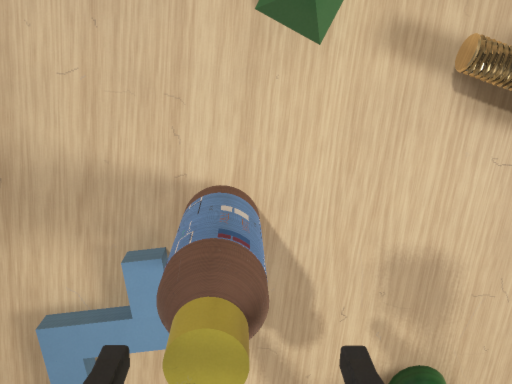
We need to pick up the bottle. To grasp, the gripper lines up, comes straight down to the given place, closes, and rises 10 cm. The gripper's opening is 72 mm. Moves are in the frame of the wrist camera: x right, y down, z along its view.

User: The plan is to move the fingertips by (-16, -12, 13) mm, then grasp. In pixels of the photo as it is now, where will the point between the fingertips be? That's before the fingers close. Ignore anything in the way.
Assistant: (193, 312)

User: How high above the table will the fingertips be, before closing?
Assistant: 106 mm

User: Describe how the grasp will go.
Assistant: It's held firmly, and lifts cleanly.

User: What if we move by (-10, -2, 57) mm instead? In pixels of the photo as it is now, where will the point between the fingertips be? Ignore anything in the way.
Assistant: (219, 308)

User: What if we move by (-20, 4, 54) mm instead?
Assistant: (197, 324)

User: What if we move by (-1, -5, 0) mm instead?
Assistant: (232, 342)

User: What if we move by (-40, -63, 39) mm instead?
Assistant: (146, 177)

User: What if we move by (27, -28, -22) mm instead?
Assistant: (322, 286)

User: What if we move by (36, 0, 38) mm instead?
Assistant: (323, 325)
